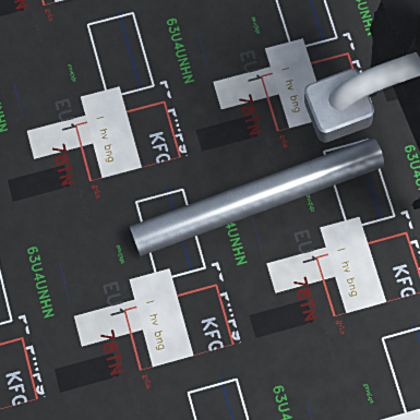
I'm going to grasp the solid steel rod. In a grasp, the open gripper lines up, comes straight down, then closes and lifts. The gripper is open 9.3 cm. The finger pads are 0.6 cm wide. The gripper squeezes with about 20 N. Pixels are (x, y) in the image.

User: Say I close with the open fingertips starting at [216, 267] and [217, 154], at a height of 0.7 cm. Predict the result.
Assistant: It swings in the fingers, since they grip too far from its center of mass.
